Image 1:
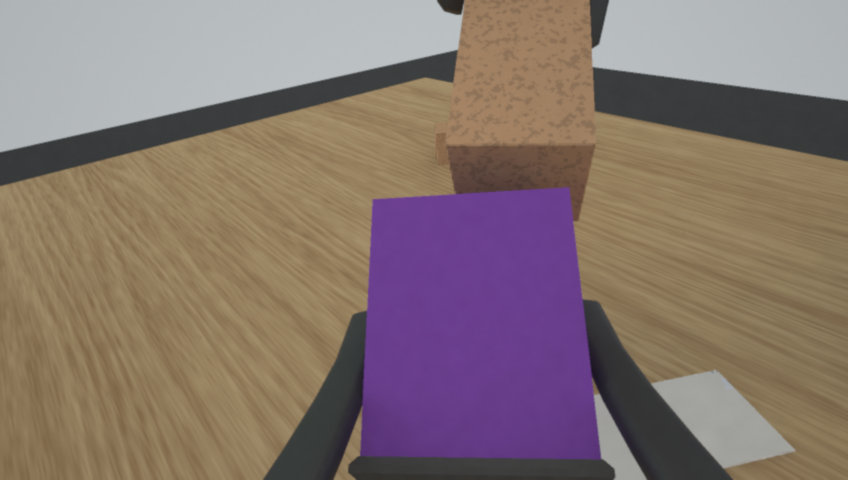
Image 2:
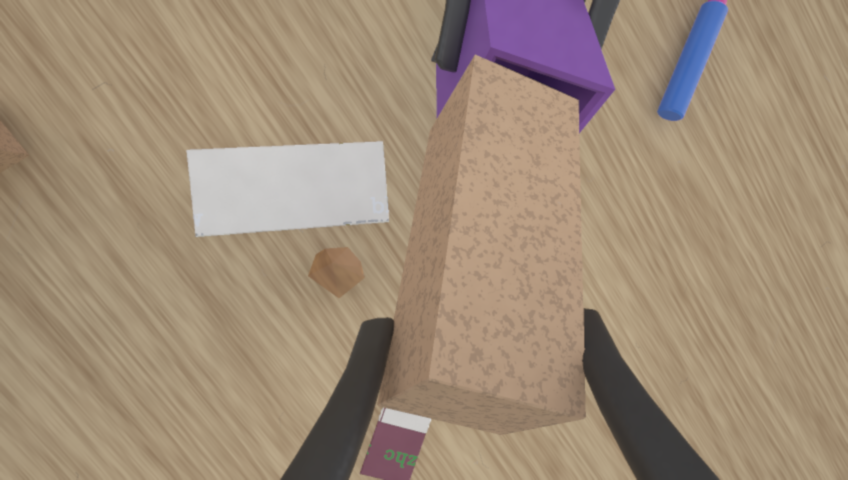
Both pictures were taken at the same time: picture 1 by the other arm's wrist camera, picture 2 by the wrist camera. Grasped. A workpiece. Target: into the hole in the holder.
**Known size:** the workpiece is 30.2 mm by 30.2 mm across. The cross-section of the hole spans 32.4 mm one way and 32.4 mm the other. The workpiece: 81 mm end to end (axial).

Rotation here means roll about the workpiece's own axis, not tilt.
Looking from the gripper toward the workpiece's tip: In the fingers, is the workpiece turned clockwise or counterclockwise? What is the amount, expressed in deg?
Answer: 28° clockwise
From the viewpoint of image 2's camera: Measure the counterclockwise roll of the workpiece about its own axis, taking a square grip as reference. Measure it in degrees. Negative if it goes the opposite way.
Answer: -28
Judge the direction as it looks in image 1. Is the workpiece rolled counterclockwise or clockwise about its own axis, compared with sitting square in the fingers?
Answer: Counterclockwise
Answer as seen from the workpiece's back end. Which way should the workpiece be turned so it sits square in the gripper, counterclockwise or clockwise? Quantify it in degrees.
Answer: 28° counterclockwise
